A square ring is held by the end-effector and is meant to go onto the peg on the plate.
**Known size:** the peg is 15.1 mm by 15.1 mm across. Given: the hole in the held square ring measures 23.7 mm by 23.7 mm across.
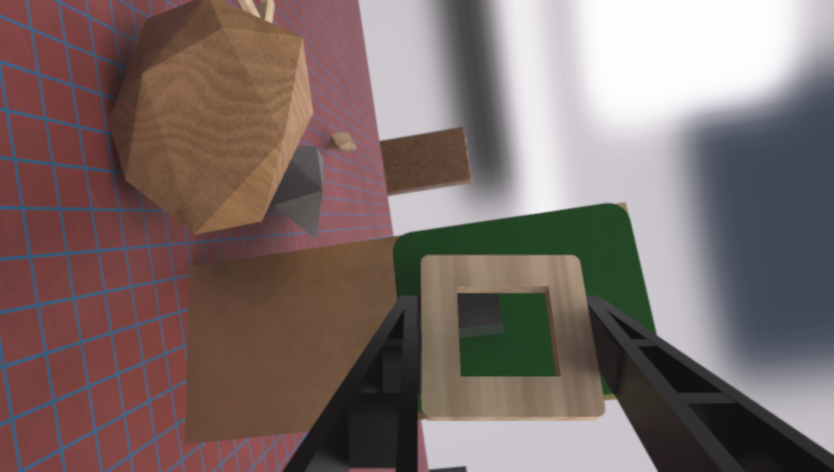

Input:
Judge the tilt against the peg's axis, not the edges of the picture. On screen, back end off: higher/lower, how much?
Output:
Higher, 15°
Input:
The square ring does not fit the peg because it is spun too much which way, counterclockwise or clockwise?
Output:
clockwise
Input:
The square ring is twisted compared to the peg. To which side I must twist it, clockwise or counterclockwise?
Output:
Counterclockwise
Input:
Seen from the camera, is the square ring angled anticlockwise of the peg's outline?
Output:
No
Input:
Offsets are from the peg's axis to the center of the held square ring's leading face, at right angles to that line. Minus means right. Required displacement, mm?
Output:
9 mm
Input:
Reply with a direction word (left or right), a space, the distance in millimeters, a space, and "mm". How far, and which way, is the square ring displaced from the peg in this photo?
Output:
right 9 mm
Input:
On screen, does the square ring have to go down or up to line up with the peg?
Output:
Up
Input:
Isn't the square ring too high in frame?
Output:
No
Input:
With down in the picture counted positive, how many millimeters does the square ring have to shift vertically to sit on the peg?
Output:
-12 mm
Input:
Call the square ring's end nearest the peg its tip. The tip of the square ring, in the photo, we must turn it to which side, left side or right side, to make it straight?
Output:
right
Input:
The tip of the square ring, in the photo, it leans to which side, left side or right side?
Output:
left
